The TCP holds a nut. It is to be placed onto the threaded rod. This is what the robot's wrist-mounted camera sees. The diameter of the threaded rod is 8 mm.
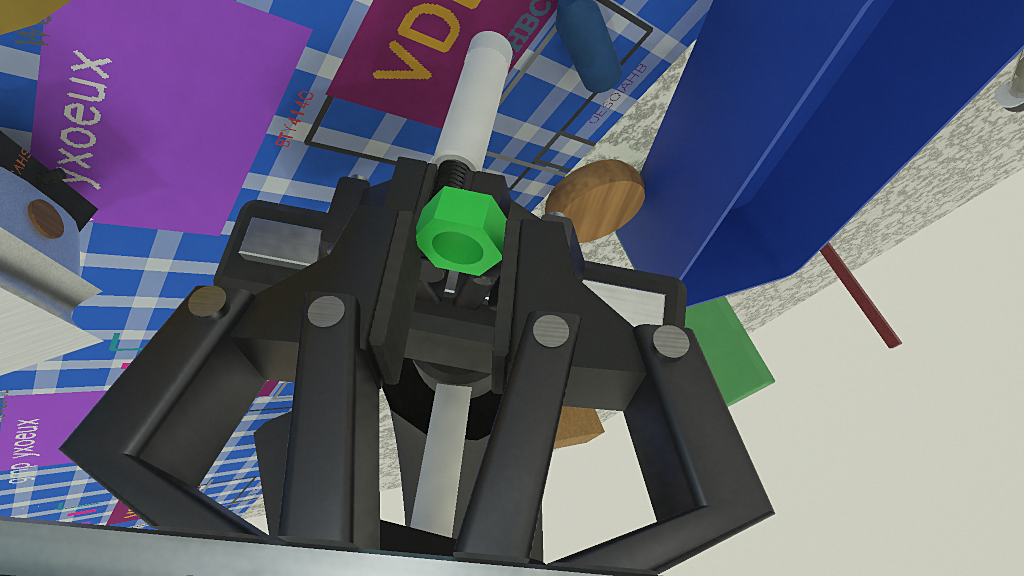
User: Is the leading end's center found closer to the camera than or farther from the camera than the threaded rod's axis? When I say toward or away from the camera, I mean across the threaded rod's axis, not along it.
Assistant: closer
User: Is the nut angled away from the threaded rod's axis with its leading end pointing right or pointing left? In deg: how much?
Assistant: right, 1°
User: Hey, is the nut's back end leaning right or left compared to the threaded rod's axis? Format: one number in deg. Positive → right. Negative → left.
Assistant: -1
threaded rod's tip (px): (425, 272)
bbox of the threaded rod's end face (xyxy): [406, 260, 443, 282]
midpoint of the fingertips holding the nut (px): (461, 241)
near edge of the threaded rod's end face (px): (427, 262)
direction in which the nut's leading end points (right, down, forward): [0.18, -0.82, 0.54]
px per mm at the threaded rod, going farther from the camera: 2.6
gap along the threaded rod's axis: 3.2 mm
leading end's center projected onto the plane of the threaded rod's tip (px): (471, 201)
